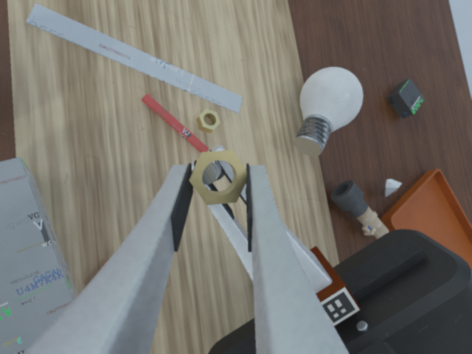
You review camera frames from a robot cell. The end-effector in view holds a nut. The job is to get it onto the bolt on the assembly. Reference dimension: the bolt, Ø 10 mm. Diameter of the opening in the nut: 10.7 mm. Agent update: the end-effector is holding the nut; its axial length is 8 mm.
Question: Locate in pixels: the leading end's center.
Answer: (217,175)
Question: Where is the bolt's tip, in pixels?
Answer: (206,172)
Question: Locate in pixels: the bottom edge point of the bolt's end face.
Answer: (206,184)
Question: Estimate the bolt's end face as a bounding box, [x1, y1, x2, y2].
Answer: [193, 159, 218, 184]
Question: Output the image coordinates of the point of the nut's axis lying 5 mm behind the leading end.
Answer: (218,176)
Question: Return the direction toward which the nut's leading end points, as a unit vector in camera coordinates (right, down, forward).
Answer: [-0.15, -0.09, 0.98]
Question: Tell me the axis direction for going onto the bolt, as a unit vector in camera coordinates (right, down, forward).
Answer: [0.01, -0.09, 1.00]
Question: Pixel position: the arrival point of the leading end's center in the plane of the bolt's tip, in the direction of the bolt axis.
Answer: (220,171)
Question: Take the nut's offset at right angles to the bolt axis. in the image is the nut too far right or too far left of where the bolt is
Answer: too far right
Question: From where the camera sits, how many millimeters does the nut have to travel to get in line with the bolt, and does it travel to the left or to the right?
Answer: 5.5 mm, to the left
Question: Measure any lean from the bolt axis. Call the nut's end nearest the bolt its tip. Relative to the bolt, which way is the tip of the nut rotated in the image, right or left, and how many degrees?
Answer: Left, 9 degrees
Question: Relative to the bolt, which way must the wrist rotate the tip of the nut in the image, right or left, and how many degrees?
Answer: Right, 9 degrees
